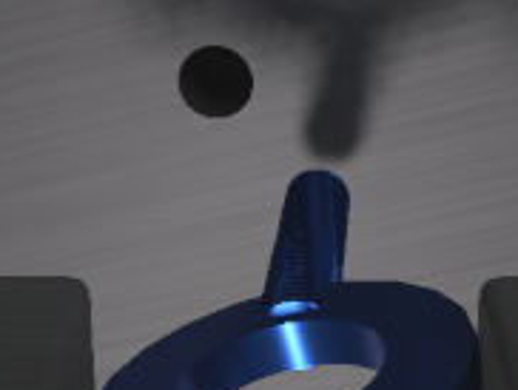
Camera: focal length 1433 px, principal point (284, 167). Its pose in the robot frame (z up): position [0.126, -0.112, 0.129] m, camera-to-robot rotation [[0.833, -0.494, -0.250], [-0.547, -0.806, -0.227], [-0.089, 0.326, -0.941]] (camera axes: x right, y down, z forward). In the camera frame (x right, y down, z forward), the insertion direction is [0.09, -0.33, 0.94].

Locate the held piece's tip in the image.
(318, 198)
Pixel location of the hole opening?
(215, 82)
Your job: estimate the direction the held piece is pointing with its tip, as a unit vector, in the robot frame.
[0.01, 0.02, -1.00]
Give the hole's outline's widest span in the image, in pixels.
76 px
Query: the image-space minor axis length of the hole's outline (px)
72 px
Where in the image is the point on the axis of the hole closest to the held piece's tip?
(203, 105)
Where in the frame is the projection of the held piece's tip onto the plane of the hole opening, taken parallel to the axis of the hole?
(323, 170)
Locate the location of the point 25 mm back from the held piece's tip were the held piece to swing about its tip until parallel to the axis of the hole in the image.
(289, 346)
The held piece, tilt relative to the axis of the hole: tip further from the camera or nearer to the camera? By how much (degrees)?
nearer, 1°
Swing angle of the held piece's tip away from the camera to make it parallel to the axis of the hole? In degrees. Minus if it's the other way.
1
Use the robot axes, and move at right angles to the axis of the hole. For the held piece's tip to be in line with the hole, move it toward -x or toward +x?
-x
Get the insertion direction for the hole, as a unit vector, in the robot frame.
[0.00, 0.00, -1.00]
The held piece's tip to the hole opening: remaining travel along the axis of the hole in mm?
6.3 mm
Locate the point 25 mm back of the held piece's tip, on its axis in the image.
(291, 355)
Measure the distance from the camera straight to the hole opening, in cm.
11.2 cm
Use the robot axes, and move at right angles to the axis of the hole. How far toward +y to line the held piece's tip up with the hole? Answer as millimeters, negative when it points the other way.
10.5
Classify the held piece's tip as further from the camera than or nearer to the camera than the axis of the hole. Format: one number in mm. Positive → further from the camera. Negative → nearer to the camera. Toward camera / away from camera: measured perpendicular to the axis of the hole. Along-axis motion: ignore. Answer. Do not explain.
4.1
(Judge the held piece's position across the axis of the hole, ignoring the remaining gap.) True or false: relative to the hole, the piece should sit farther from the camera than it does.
False
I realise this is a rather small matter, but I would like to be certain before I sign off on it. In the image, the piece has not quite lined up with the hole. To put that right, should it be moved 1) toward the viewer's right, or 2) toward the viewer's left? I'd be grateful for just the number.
2
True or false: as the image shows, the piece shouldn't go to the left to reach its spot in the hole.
False
